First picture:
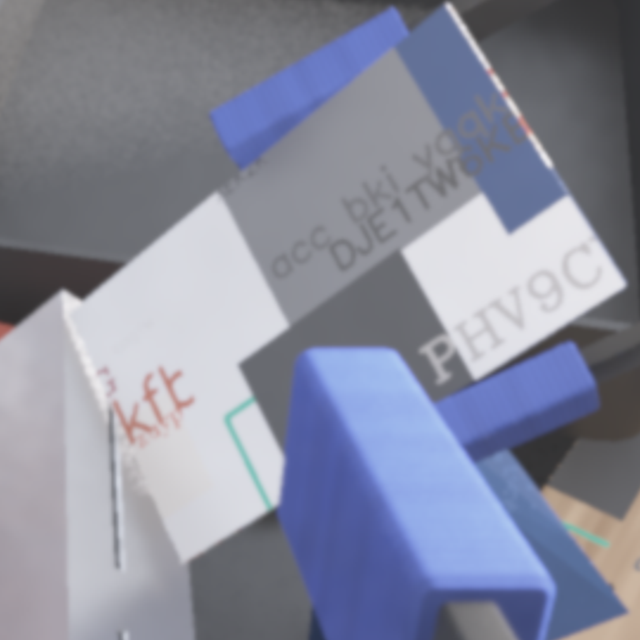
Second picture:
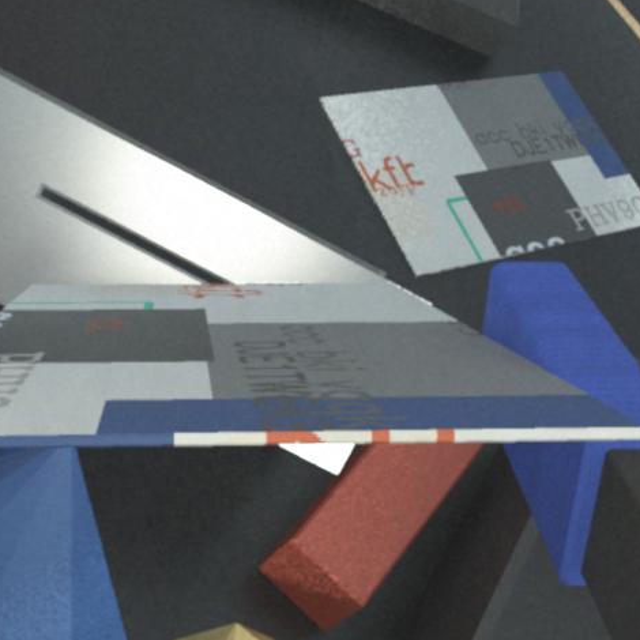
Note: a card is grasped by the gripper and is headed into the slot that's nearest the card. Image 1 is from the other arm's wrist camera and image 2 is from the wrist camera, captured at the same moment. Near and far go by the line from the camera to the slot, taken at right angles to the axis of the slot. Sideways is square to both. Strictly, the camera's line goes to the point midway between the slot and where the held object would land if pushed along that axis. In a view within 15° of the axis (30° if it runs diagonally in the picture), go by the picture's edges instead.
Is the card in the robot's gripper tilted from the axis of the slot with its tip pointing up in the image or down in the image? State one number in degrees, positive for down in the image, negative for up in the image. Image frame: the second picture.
-1
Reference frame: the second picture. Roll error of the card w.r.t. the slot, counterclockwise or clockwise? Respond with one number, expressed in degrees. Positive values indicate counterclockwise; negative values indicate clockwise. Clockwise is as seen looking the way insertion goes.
28
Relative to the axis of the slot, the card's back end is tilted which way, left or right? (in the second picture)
Right
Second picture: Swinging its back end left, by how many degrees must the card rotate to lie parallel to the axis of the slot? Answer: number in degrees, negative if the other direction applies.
2
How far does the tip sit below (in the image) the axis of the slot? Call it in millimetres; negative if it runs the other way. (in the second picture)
1.5
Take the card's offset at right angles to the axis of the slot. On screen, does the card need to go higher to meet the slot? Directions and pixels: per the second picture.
Yes
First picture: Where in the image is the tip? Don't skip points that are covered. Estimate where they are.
(124, 434)
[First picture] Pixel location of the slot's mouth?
(114, 447)
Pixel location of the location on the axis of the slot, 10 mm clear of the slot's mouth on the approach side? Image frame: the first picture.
(153, 420)
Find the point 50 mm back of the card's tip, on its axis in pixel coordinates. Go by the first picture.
(340, 277)
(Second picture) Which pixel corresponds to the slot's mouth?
(202, 275)
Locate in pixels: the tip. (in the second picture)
(212, 286)
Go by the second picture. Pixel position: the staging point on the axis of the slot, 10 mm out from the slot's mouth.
(201, 281)
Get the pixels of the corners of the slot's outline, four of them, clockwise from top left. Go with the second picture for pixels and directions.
(48, 190), (355, 349), (351, 357), (44, 198)
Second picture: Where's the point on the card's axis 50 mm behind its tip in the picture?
(229, 345)
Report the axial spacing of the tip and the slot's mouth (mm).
2.2 mm
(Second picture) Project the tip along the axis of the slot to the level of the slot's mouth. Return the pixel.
(212, 285)
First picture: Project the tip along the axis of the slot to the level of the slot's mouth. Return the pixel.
(116, 439)
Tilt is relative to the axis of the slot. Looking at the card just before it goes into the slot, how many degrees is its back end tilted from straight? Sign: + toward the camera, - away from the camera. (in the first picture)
-2°
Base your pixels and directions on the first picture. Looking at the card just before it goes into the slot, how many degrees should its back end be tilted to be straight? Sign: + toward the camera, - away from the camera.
+2°
